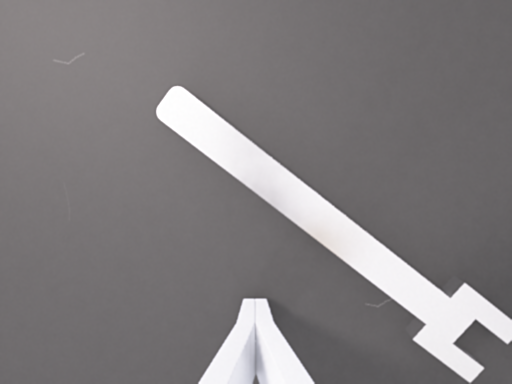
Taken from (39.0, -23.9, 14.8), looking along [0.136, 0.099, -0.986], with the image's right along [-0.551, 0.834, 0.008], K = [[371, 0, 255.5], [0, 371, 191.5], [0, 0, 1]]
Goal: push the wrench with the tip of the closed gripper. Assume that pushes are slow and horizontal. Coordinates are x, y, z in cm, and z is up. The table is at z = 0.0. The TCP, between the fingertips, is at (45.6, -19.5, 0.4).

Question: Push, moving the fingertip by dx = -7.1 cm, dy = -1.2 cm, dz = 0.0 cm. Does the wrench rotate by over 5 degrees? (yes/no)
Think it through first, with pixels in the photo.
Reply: The push goes from (255, 322) to (330, 166).
In the photo, it goes mostly up.
The center of mass is at (353, 244).
The push's line passes left of the center of mass.
Pushing up, left of the center of mass, turns it clockwise.
Answer: yes

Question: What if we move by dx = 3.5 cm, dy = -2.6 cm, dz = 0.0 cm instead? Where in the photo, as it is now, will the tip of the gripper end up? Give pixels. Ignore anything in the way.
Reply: (159, 356)
